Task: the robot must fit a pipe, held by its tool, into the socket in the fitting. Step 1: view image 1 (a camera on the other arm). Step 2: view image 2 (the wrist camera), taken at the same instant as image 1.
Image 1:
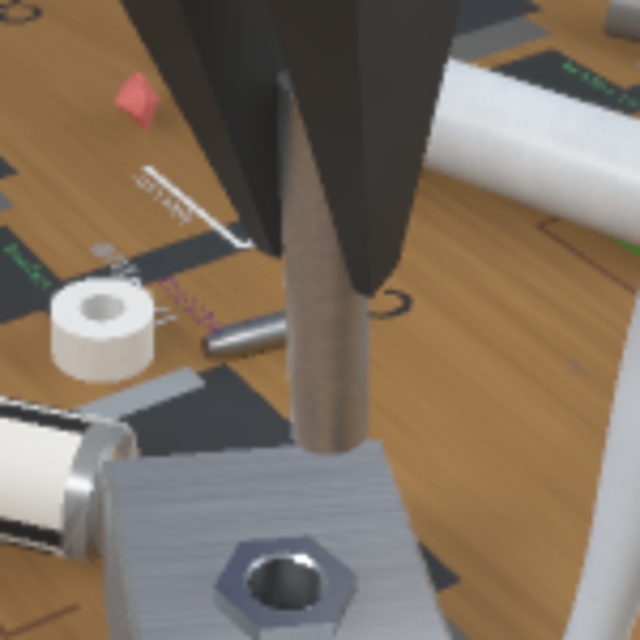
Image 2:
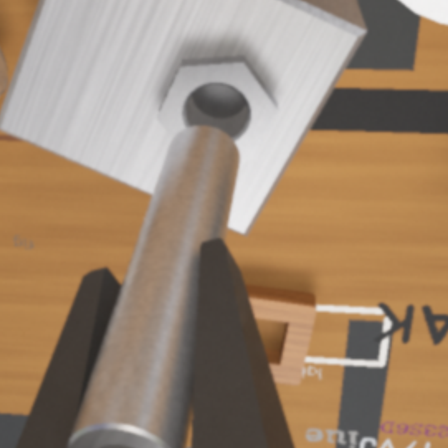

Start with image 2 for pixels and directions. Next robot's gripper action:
Swing the pipe's rear end 3 degrees to the right and 6 degrees toward the viewer, pivoting on its leading end. Shift the pipe 1 mm to the right and 6 mm away from the viewer. Then guide it straight in.
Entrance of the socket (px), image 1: x=285, y=581
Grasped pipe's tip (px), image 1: x=330, y=430
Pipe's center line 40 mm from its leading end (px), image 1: x=325, y=219
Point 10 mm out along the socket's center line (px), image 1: x=290, y=541
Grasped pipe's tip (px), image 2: x=203, y=157
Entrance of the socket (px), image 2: x=216, y=114
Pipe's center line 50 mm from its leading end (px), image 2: x=146, y=375
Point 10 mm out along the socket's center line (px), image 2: x=213, y=134
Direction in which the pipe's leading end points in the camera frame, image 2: [0.17, -0.55, 0.82]
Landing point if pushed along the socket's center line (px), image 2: x=215, y=88
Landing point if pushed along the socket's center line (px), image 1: x=313, y=568
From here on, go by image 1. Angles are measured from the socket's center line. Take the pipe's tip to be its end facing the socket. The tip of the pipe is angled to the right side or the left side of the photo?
It is angled to the right side.
